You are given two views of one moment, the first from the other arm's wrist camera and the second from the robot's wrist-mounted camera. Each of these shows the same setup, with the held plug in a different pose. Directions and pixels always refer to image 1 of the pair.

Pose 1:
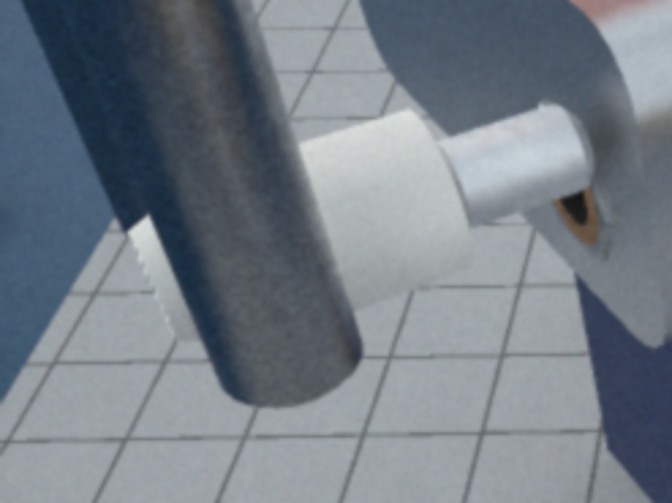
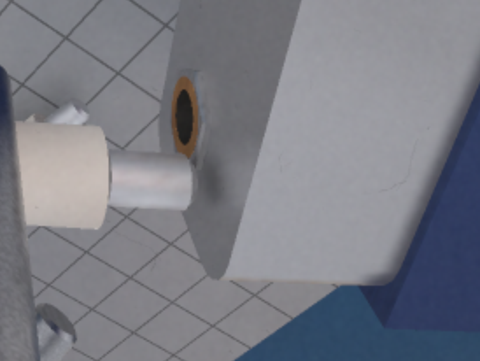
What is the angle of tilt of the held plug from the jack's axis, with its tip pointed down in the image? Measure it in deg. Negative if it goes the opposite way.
2
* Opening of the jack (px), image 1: x=567, y=185
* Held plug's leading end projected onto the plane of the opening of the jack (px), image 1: x=583, y=142

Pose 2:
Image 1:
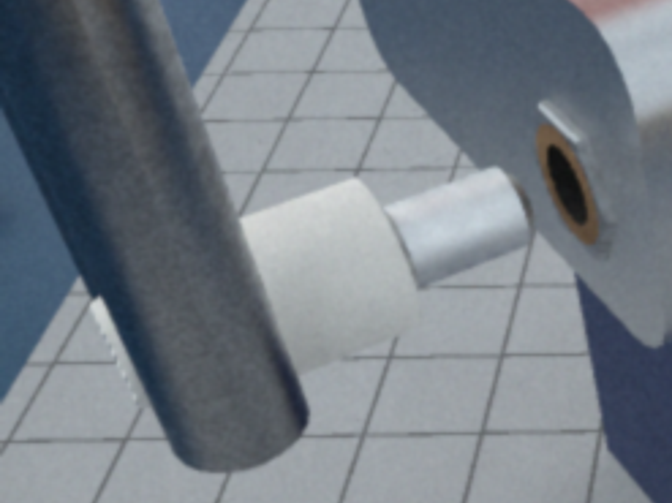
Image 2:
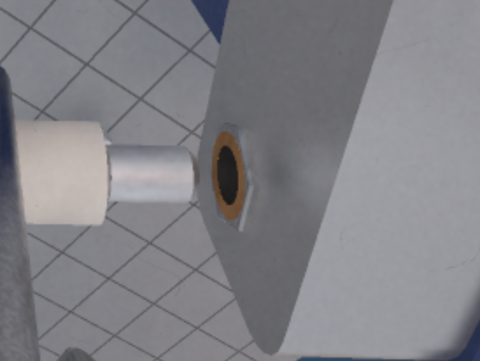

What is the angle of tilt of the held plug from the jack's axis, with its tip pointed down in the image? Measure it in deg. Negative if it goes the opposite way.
0
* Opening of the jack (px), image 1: x=567, y=185
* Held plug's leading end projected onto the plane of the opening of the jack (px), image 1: x=567, y=185

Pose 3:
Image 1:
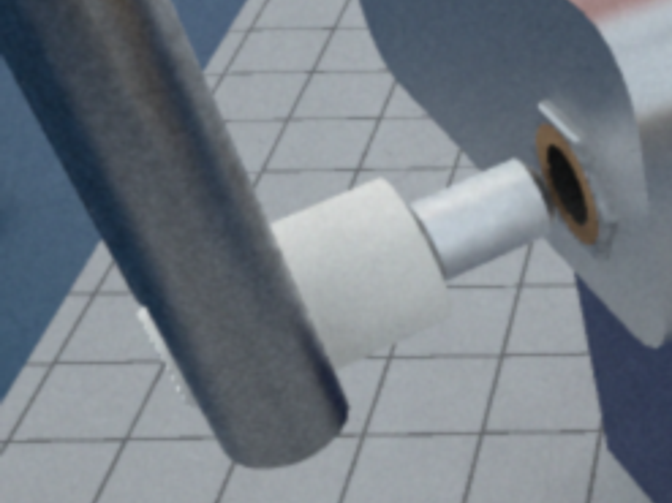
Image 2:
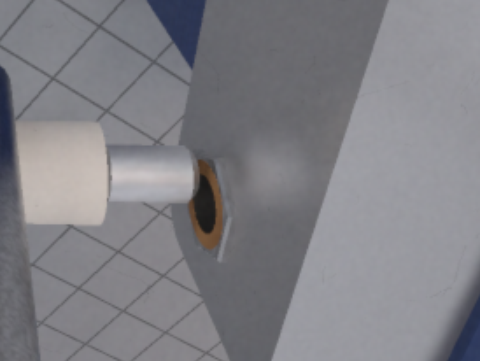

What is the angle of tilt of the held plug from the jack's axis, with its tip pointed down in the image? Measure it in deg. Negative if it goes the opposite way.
-3
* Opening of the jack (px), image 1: x=567, y=185
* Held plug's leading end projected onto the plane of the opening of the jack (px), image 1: x=554, y=187

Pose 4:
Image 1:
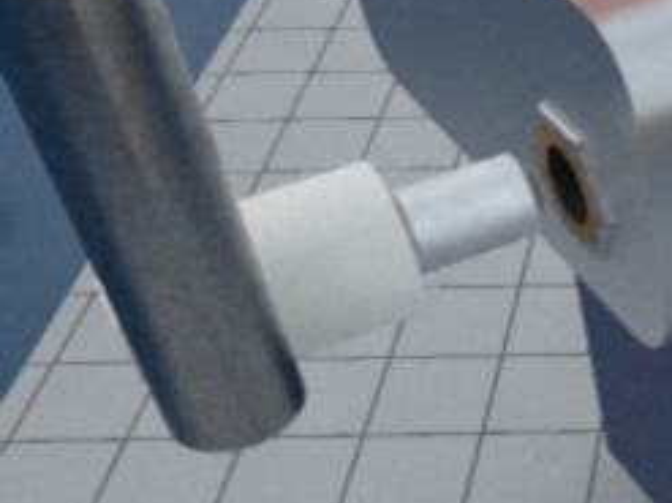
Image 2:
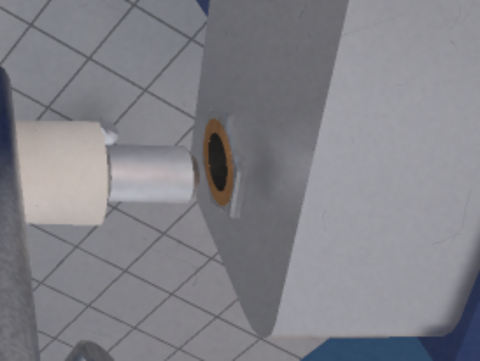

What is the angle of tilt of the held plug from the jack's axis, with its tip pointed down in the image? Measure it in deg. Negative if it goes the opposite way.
2
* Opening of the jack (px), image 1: x=567, y=185
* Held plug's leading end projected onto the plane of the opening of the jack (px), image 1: x=569, y=176

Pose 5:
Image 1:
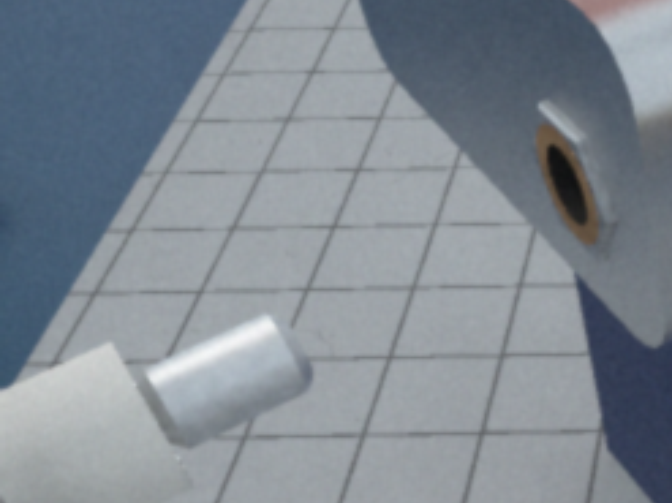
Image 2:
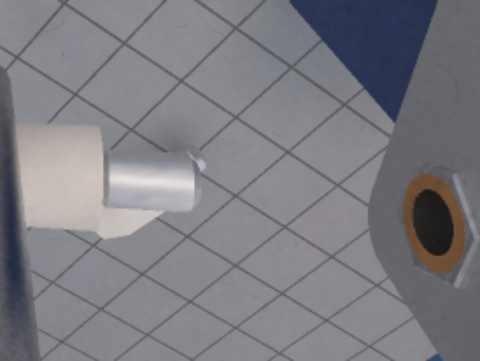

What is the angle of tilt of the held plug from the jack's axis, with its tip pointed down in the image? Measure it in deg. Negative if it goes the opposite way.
-4
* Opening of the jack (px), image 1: x=567, y=185
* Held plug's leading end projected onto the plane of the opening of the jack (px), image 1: x=576, y=237

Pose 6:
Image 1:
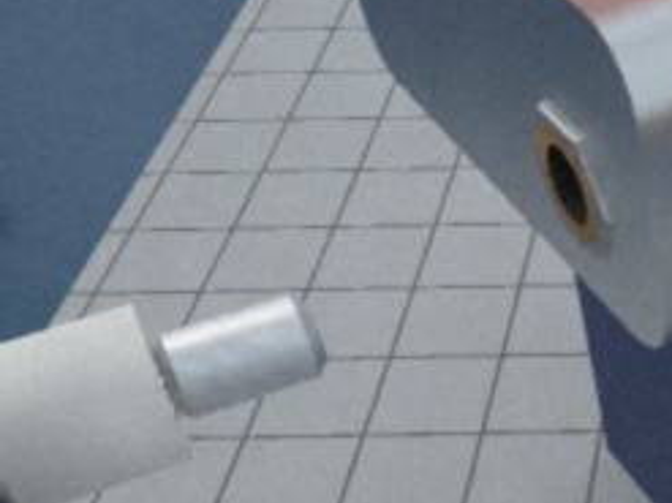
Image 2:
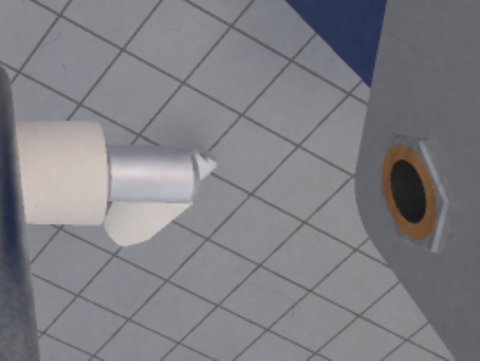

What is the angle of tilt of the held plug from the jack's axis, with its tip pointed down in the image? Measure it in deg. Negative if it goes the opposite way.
3
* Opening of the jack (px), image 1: x=567, y=185
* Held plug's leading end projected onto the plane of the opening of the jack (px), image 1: x=574, y=229
